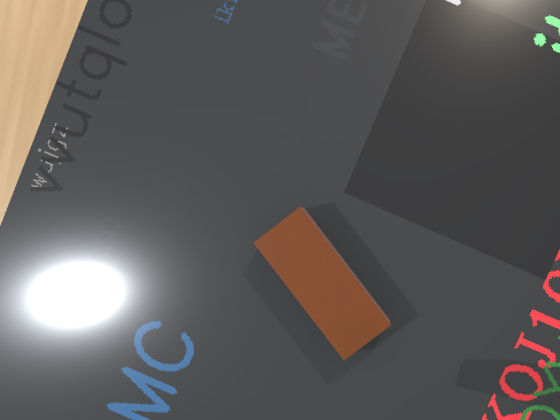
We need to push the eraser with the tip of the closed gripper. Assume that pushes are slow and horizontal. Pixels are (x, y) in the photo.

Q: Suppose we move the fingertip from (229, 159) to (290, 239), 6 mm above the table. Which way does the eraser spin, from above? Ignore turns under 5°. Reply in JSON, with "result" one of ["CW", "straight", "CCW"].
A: {"result": "straight"}
